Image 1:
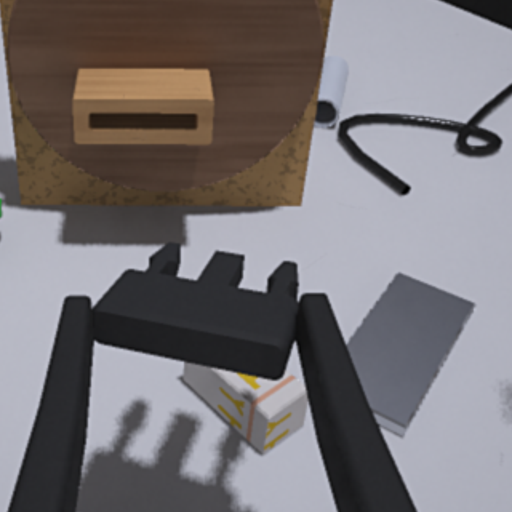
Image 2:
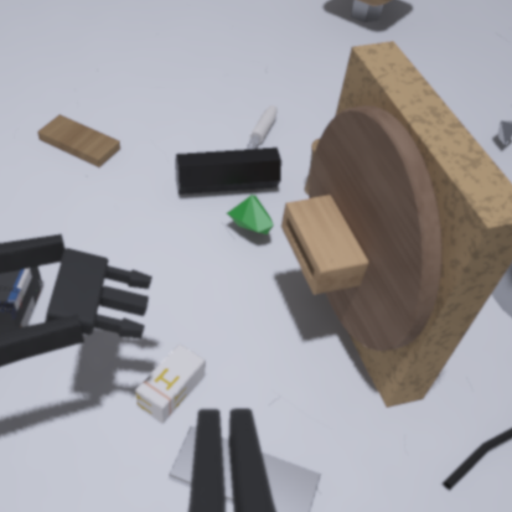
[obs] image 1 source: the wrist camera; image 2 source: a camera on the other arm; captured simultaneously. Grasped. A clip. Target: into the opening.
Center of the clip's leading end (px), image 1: [229, 263]
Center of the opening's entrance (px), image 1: [143, 122]
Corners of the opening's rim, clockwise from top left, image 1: [88, 112], [197, 113], [197, 131], [89, 130]
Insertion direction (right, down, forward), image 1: [0.01, -0.58, 0.82]
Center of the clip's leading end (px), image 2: [147, 306]
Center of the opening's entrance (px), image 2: [299, 247]
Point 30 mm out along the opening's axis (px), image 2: [235, 259]
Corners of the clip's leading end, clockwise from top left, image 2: [152, 275], [144, 330], [141, 339], [149, 284]
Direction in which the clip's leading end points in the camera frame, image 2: [0.96, 0.23, 0.15]
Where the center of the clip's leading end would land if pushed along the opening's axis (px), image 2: [318, 273]
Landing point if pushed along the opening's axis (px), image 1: [208, 109]
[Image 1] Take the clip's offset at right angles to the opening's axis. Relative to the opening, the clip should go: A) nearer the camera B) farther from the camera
B
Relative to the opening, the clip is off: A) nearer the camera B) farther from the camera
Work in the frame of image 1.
A
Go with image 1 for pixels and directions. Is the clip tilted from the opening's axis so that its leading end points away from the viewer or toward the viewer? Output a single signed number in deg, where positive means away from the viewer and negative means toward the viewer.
17
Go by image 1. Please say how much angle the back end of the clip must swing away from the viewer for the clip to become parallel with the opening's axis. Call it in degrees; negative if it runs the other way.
17
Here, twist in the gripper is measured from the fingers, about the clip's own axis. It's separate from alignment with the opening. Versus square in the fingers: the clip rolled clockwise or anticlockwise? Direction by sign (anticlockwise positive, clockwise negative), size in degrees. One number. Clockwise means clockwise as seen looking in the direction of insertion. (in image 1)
-3
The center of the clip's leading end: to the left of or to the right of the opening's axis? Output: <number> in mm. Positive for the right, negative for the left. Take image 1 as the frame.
20.4
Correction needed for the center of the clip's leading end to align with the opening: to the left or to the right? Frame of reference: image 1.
Left
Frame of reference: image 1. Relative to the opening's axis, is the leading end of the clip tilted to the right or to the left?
Right
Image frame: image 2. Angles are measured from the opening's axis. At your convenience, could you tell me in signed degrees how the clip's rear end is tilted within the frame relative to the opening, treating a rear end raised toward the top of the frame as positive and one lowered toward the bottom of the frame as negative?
+24°
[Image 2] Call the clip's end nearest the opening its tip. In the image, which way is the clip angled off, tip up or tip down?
Tip down
